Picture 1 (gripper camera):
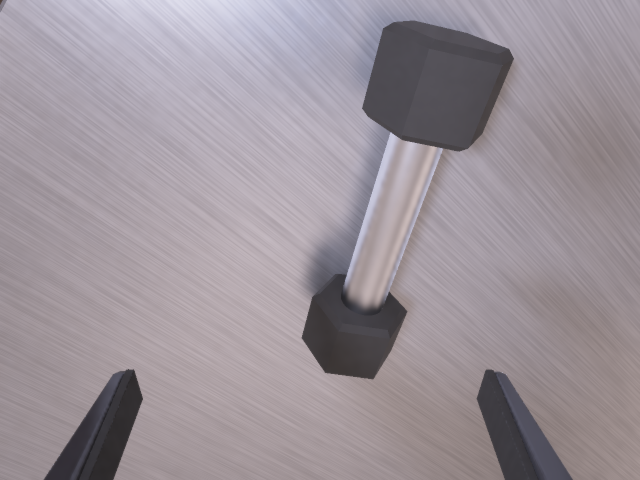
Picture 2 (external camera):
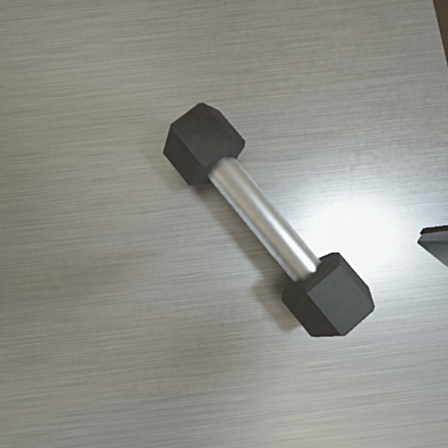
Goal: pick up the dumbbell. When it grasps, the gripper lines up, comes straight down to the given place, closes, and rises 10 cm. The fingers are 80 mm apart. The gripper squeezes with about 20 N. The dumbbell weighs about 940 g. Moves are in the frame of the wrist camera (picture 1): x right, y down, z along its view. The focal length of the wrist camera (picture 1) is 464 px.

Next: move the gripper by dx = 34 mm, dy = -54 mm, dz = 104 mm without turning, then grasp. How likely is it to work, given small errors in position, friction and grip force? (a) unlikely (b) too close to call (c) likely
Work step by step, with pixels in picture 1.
Open fingertips: (303, 194) and (477, 195)
Their height above the table: 29 mm
Way in: clear.
The fingers overlap it by 7 mm from their tips.
They meet a corner or a slope.
That's too steep for friction to hold.
Answer: a
